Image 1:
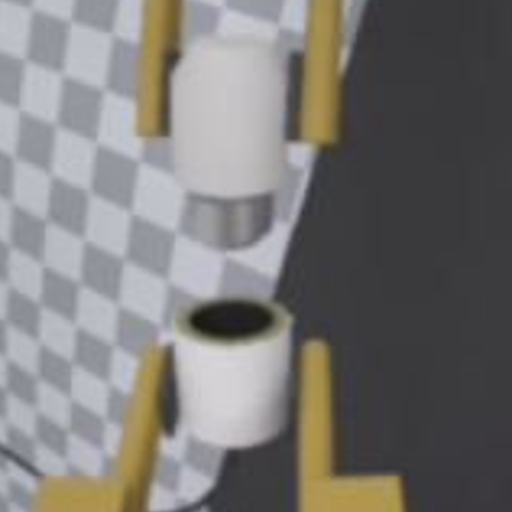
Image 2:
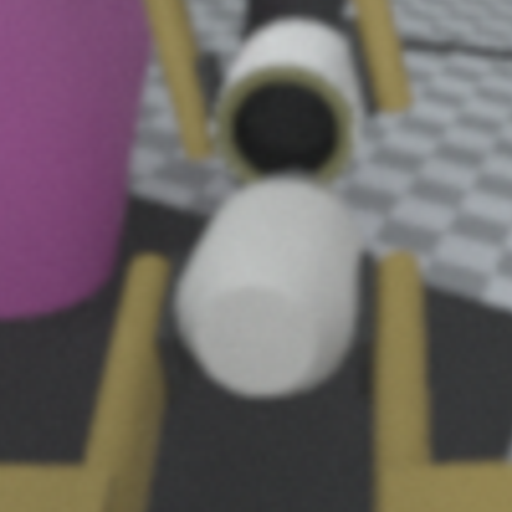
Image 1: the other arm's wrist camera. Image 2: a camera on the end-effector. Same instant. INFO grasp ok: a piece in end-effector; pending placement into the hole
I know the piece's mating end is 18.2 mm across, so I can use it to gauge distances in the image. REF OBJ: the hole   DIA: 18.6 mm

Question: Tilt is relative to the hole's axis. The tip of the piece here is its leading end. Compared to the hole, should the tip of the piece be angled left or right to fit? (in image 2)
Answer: Left.

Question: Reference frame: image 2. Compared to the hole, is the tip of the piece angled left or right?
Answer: Right.

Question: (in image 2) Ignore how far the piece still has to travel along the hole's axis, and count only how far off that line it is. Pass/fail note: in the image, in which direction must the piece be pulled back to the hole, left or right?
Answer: Left

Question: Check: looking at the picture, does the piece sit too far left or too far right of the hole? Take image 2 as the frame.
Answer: Too far right

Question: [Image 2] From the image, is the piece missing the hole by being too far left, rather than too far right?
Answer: No

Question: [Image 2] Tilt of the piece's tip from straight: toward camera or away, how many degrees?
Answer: Away, 4°

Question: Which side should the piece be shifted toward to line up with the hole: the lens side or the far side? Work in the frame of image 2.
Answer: the lens side

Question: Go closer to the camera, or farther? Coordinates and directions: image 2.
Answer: Closer.
